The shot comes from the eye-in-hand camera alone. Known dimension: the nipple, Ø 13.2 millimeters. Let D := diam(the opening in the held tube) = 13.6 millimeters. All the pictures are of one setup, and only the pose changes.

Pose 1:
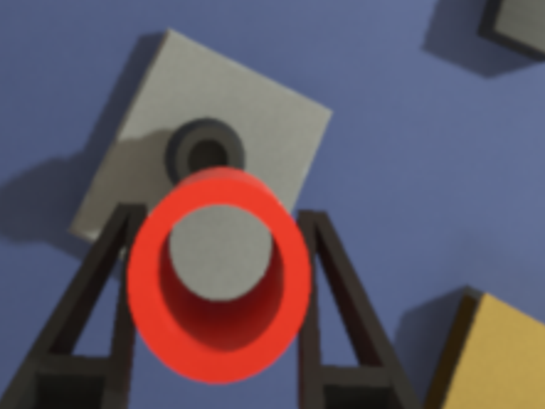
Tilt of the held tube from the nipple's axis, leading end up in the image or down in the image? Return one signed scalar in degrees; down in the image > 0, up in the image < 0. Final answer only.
0
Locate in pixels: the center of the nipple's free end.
(207, 160)

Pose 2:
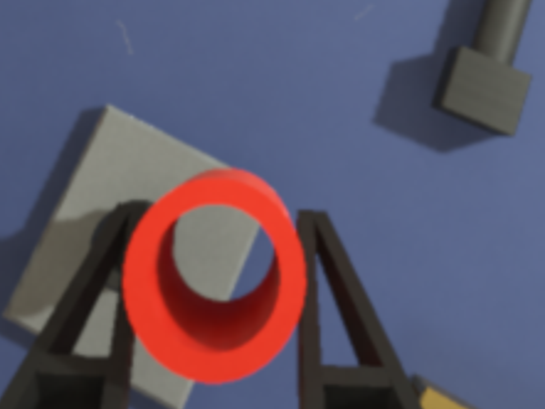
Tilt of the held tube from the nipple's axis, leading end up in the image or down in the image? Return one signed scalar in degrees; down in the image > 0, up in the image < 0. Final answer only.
0
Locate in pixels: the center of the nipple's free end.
(127, 252)
